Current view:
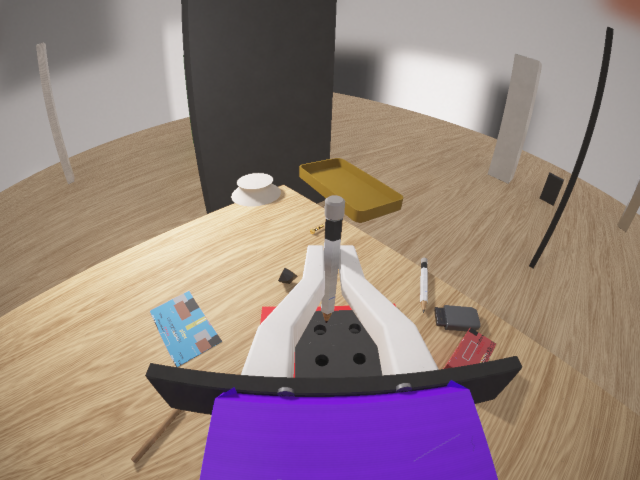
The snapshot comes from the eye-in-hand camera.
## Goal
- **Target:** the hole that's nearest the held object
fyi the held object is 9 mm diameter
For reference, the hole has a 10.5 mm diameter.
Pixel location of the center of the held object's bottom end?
[326, 322]
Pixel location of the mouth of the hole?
[321, 360]
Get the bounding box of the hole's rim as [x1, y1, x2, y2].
[315, 354, 328, 366]
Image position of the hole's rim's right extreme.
[328, 360]
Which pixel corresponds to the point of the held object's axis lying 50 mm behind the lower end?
[330, 266]
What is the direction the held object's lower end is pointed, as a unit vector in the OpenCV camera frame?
[-0.03, 0.79, 0.61]
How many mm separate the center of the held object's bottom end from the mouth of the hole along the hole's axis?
43.3 mm
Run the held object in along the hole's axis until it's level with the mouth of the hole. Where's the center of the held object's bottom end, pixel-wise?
[323, 354]
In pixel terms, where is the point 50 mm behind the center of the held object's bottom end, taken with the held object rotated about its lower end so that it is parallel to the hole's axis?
[330, 266]
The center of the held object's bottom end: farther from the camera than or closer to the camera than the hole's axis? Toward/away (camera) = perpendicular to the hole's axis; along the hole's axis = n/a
farther
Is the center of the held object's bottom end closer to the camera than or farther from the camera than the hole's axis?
farther
